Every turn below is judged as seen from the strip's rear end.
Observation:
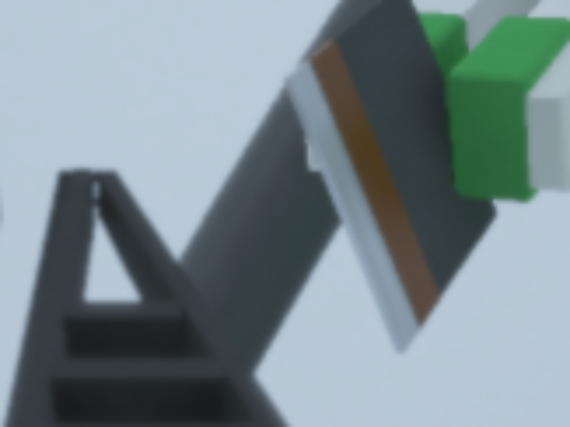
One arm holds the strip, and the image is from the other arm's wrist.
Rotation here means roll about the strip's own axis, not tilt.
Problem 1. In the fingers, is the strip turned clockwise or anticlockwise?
Clockwise
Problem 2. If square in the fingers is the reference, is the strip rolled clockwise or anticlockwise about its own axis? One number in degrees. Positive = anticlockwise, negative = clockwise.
-19
